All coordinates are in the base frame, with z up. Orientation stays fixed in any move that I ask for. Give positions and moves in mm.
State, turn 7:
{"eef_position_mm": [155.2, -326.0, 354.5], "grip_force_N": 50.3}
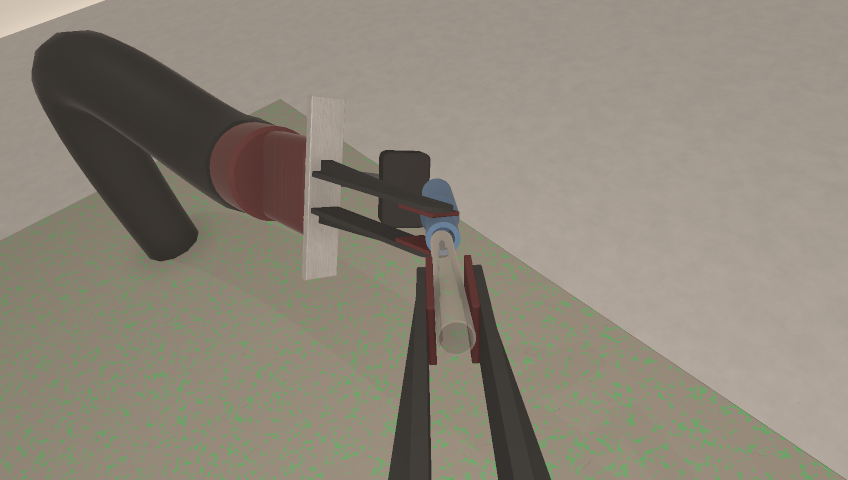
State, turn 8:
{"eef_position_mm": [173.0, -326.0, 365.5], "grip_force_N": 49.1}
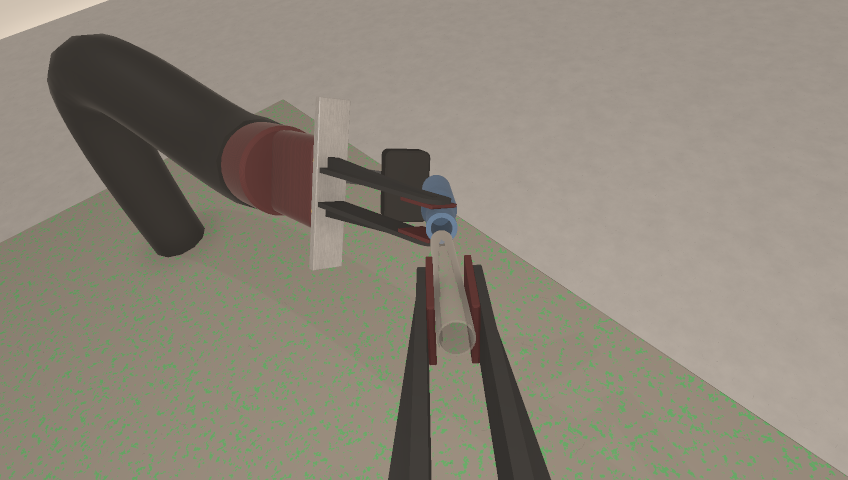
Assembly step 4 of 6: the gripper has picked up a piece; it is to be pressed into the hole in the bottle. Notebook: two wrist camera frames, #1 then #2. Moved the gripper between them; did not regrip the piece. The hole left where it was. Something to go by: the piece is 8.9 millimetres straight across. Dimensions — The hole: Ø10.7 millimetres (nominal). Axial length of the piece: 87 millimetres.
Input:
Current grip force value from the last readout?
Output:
49.1 N

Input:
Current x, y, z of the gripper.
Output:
[173.0, -326.0, 365.5]

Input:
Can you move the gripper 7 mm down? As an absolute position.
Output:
[173.0, -326.0, 358.5]
